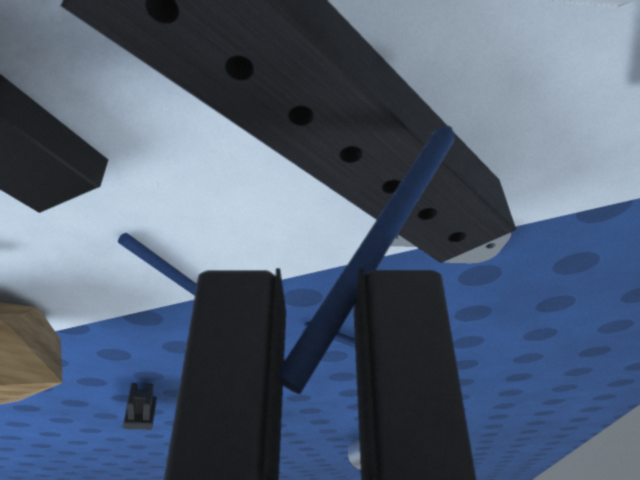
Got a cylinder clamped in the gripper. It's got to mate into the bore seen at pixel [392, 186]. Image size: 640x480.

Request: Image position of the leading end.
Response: (448, 128)
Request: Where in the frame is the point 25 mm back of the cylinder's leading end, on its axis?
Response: (403, 201)
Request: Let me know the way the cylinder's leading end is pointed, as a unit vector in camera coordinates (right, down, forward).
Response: [0.51, -0.71, 0.49]
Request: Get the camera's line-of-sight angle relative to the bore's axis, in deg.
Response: 50
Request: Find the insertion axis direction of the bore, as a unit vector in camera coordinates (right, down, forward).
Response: [-0.04, -0.83, 0.56]
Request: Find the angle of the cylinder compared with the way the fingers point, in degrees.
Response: 31
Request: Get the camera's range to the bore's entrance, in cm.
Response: 12.8 cm
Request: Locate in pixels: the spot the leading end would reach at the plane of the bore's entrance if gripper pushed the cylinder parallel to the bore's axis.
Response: (447, 123)
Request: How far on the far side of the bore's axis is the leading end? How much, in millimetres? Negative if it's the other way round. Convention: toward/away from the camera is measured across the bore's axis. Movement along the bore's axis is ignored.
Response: -18
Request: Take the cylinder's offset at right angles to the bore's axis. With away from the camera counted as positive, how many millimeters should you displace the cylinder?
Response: 18 mm
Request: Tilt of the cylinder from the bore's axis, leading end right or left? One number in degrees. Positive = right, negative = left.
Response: 31
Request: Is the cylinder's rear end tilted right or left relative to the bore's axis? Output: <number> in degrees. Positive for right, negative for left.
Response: -31
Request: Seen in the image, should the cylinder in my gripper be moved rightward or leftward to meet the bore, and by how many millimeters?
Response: Leftward, 16 mm
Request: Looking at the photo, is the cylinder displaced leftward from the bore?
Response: No
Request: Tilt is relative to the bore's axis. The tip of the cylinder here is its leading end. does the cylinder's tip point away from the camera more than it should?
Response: yes
